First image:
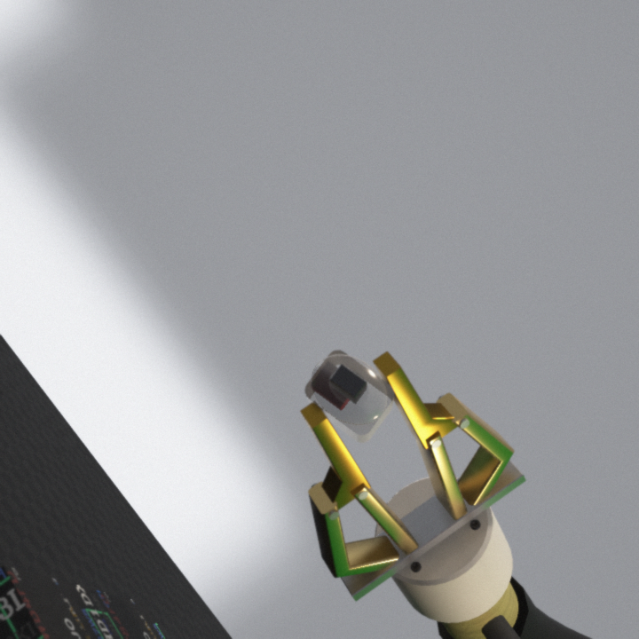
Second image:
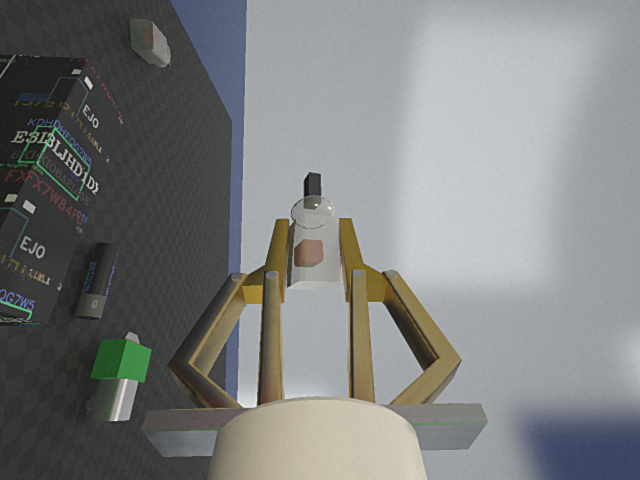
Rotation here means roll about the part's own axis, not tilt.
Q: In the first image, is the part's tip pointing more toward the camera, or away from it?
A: Toward
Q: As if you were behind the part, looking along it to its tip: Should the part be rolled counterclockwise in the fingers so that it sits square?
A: Yes
